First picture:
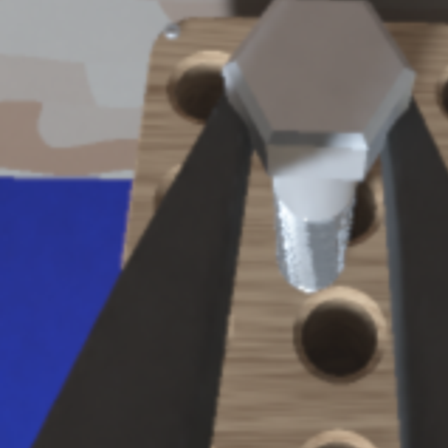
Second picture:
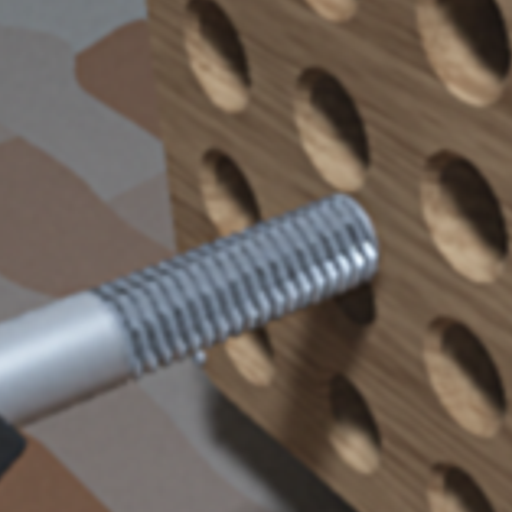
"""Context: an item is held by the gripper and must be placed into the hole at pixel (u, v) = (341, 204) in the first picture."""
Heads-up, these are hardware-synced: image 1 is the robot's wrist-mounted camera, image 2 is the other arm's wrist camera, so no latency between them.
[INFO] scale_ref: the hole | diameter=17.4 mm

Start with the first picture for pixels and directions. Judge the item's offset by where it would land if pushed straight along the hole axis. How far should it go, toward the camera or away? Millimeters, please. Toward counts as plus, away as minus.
-14.2 mm

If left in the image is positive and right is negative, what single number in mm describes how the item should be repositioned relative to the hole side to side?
-6.2 mm

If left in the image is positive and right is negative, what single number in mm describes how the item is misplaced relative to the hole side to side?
+6.2 mm
